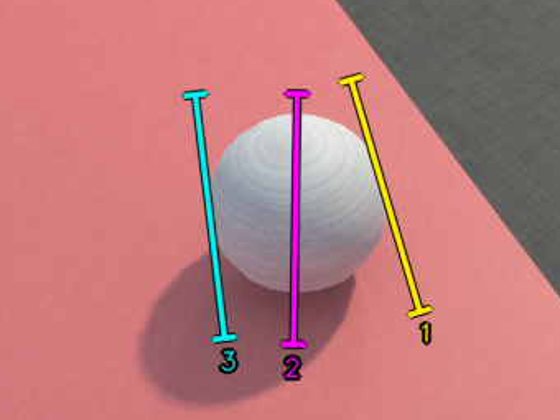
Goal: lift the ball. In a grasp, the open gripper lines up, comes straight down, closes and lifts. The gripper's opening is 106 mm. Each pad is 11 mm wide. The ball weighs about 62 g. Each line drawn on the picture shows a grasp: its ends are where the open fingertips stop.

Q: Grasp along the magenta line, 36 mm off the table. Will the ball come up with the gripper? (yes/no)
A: yes
